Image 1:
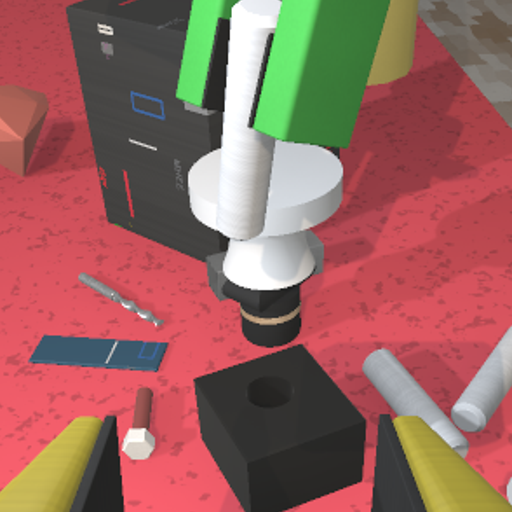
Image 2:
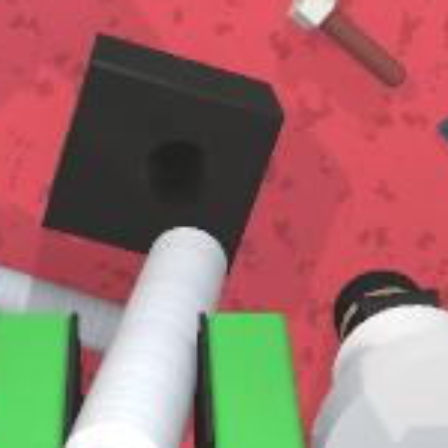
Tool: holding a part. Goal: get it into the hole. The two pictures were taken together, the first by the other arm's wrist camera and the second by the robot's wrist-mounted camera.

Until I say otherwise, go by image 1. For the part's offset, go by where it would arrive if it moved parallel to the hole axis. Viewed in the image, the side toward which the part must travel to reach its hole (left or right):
Right
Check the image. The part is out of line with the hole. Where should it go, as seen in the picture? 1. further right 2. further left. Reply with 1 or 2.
1
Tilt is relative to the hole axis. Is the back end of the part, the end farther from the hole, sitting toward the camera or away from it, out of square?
Toward the camera
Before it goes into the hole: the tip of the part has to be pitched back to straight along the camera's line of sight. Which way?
Toward the lens
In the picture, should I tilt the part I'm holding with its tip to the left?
No
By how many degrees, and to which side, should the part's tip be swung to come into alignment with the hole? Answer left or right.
8 degrees, right
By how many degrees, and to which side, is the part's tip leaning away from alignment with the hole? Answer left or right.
8 degrees, left
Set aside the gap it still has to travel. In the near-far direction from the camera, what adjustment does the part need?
Move it farther from the camera.
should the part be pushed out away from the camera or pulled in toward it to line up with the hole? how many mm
pushed out away from the camera, 5.6 mm
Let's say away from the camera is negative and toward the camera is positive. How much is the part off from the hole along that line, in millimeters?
+5.6 mm
